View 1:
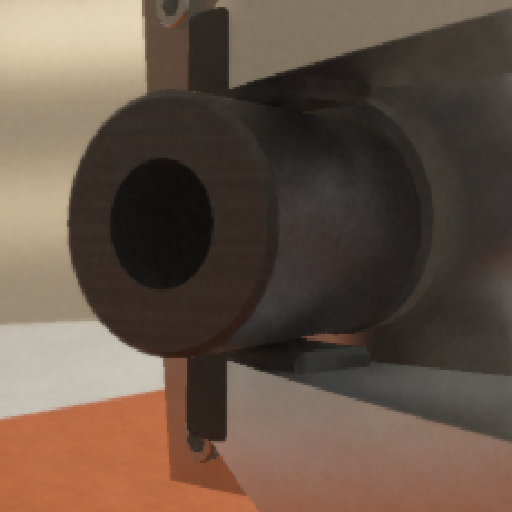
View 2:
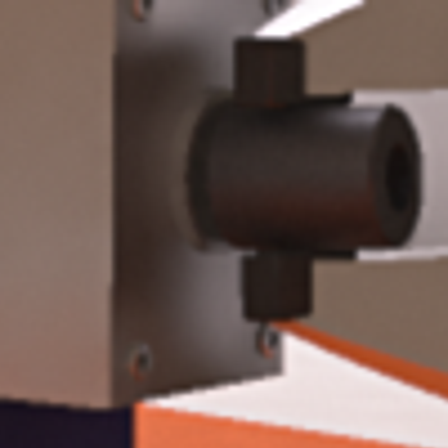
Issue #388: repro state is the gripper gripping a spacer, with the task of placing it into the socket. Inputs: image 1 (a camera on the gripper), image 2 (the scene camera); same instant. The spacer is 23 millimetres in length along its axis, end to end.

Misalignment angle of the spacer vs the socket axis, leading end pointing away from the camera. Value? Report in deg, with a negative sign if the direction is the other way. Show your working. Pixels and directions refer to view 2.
If it were straight, the spacer would be seen about 59° from end-on
It's seen about 65° from end-on
Its rear end leans 65 - 59 = 6° away from the camera, so its leading end points toward the camera
Answer: -6
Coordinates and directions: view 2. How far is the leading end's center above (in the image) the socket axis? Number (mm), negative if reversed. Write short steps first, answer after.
Leading end at [238, 178], socket at [227, 172]
Gap along the axis ≈ 1.4 mm
Pushed straight in, it lands at [229, 178]
Its miss has a component of 5.8 px down in the image
Scale that way ≈ 7.86 px/mm
Offset = 5.8 / 7.86 = 0.7 mm
Answer: -0.7
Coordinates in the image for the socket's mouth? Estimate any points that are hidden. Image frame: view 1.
[328, 214]
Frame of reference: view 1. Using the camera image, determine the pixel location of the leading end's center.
[323, 224]
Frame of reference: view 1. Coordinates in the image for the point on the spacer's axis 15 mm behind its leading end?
[224, 224]
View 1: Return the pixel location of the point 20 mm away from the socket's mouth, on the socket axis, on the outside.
[167, 232]
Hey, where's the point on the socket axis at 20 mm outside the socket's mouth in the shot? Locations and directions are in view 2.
[361, 183]
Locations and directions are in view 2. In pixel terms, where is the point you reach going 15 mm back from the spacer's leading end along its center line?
[344, 178]
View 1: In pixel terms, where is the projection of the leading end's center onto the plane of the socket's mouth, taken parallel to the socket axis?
[333, 223]
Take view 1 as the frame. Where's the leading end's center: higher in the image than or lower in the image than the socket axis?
Lower
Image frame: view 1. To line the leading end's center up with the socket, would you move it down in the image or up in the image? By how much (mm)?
Up, 0.8 mm
